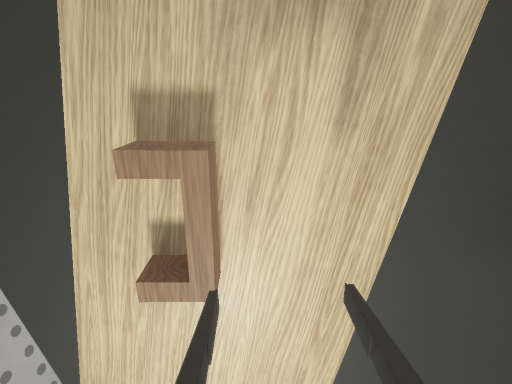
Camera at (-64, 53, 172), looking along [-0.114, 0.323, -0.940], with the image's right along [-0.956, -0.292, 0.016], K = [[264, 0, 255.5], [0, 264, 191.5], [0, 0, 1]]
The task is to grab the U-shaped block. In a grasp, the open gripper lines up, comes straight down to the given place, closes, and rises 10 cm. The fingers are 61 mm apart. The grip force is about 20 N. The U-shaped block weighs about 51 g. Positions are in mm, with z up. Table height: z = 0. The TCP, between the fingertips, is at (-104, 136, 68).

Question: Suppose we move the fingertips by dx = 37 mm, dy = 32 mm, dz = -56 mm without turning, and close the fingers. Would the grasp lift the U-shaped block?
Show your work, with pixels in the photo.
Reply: Open fingertips: (166, 264) and (252, 260)
Their height above the table: 12 mm
Way in: a finger hits the U-shaped block at (157, 281).
Answer: No.

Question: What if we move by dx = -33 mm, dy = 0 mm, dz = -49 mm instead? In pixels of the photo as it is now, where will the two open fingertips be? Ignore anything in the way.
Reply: (274, 257) and (365, 252)

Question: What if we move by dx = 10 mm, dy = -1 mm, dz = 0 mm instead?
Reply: (198, 291) and (325, 285)
